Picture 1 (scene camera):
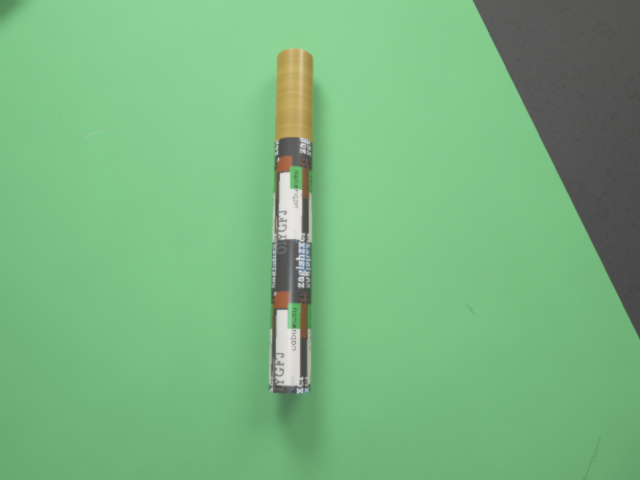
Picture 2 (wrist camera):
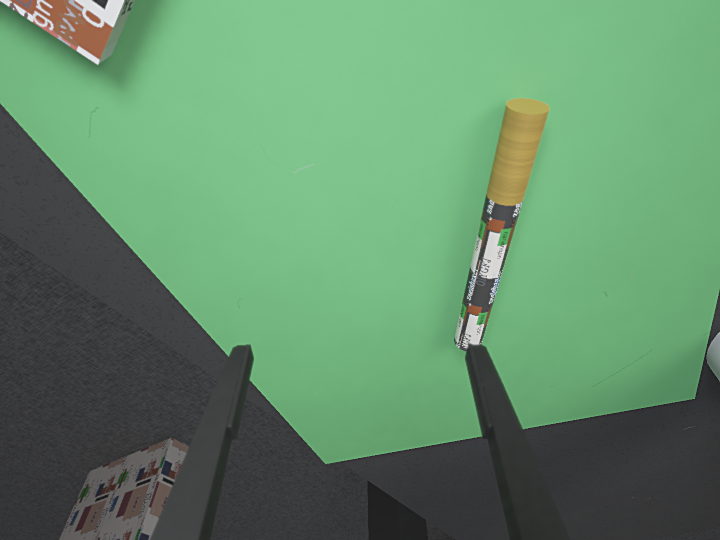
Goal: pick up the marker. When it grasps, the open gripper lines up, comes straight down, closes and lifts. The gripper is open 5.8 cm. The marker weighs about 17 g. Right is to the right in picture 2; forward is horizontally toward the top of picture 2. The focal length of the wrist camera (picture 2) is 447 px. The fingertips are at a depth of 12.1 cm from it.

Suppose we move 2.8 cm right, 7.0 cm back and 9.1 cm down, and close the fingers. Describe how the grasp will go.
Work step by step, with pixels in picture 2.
Open fingertips: [357, 297] and [467, 297]
Their height above the table: 1.1 cm
Way in: a finger hits the marker at [475, 306].
Answer: A finger hits the marker on the way in.
